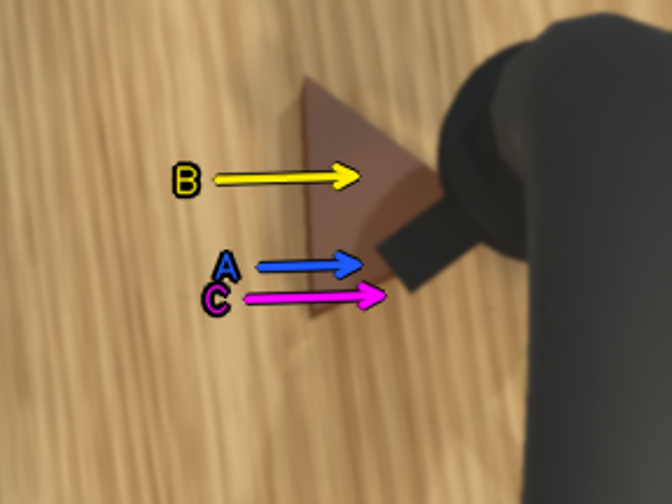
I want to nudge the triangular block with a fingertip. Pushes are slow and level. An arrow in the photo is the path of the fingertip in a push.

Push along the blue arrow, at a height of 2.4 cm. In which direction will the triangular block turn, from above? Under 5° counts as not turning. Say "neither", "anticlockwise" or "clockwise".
anticlockwise
